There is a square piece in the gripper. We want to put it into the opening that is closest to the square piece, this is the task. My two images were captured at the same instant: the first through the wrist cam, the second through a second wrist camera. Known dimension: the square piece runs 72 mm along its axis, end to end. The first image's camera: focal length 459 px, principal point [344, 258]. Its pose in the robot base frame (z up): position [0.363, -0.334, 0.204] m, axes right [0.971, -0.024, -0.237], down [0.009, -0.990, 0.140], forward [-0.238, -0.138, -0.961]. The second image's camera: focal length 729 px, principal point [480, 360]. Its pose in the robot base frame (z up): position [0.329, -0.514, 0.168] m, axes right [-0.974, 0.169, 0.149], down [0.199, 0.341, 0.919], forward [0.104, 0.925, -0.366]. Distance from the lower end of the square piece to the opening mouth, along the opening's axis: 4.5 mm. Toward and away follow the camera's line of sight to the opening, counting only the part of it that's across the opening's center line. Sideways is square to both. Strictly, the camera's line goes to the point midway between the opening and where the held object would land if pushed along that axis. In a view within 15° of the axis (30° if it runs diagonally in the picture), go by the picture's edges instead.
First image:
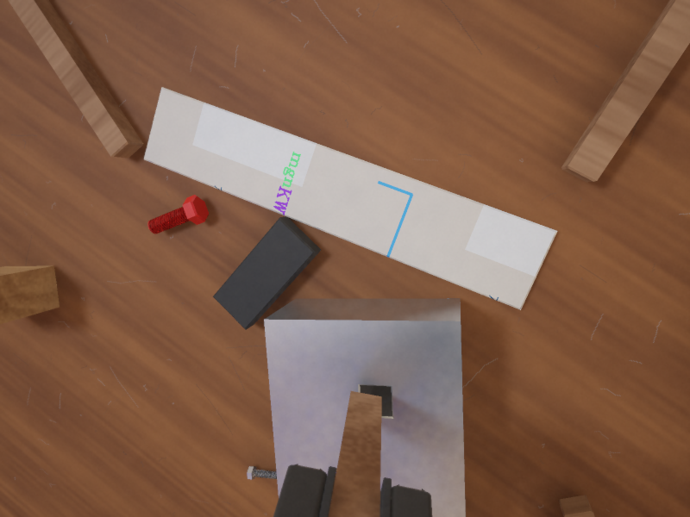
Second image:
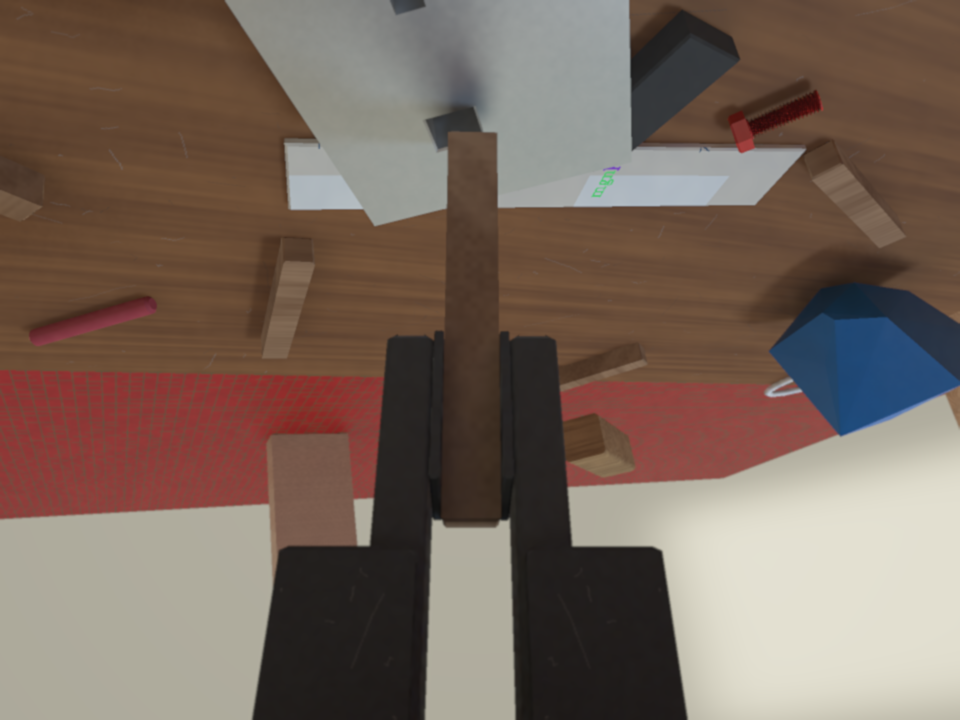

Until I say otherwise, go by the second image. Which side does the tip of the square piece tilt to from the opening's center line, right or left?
right

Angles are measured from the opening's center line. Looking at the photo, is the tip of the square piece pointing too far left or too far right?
It's pointing too far right.

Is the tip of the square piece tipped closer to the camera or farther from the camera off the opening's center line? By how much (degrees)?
1 degree closer

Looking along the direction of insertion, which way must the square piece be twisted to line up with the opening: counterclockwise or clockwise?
counterclockwise

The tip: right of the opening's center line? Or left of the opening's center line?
right

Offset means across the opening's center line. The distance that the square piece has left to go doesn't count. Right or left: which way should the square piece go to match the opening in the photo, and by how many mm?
Left, 2.8 mm

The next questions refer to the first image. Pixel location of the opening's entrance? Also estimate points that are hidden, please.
[375, 401]

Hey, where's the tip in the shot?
[363, 407]

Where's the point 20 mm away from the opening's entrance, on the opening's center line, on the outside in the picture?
[362, 434]

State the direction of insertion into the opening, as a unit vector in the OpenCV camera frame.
[0.24, -0.14, 0.96]

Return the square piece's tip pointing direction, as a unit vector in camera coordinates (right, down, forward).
[0.09, -0.13, 0.99]

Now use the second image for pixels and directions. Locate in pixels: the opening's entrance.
[455, 130]

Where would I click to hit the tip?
[472, 145]

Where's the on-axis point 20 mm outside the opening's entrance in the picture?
[469, 216]

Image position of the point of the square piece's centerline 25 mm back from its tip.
[472, 260]

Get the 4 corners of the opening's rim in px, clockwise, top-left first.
[425, 120], [473, 107], [483, 139], [438, 151]

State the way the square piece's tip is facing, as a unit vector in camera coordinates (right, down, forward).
[0.00, -0.94, 0.33]

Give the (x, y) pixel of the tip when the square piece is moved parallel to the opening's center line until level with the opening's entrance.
[469, 126]

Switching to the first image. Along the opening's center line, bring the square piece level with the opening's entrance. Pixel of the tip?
[366, 400]

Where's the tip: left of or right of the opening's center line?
left
